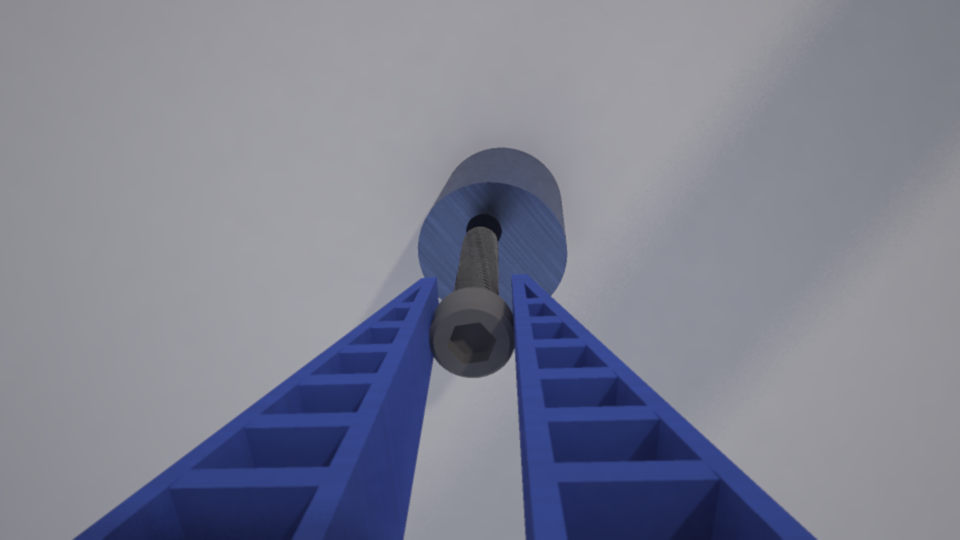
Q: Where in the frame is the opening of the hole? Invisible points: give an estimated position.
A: (483, 231)
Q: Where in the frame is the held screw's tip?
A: (480, 243)
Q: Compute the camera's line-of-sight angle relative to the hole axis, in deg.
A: 22°
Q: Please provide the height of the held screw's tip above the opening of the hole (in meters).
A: 0.0113 m
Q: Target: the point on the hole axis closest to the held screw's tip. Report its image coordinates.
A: (480, 243)
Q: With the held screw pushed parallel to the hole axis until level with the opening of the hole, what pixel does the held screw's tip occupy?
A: (483, 231)
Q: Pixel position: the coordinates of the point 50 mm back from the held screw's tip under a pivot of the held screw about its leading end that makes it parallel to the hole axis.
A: (460, 319)
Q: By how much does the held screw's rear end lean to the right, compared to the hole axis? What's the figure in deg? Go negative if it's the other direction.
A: 3
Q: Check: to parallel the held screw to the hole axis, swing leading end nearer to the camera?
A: Yes
